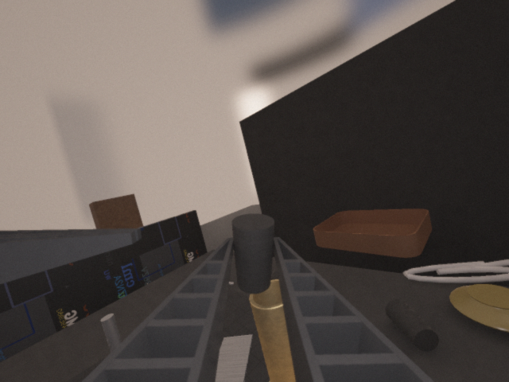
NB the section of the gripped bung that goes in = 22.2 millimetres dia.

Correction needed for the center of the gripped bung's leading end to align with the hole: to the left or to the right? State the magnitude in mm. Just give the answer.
8.7 mm right
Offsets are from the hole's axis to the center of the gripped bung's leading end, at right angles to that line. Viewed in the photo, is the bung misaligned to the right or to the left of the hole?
Left
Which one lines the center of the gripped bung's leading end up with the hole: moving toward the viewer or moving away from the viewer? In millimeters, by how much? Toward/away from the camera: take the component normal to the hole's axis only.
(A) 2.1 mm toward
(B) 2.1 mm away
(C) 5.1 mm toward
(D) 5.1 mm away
C
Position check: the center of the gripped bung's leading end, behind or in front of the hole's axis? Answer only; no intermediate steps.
behind
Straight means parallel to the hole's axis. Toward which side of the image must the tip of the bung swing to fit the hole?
Right
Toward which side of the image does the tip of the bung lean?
Left
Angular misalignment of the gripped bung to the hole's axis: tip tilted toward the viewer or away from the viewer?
away
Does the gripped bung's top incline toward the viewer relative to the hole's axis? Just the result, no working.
yes
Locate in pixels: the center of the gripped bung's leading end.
(253, 281)
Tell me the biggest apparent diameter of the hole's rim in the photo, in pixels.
40
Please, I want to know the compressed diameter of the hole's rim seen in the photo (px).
23
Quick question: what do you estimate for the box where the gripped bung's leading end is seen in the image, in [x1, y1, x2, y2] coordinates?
[237, 270, 270, 294]
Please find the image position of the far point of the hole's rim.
(268, 282)
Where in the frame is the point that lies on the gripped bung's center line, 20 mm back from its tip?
(253, 251)
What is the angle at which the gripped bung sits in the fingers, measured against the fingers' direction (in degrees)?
90
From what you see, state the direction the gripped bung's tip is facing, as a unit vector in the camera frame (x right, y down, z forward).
[0.01, 0.97, 0.24]
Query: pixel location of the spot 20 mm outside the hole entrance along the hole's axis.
(263, 259)
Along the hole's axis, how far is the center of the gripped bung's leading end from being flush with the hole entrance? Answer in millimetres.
6.6 mm
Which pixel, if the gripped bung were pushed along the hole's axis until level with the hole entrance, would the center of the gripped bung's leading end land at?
(256, 291)
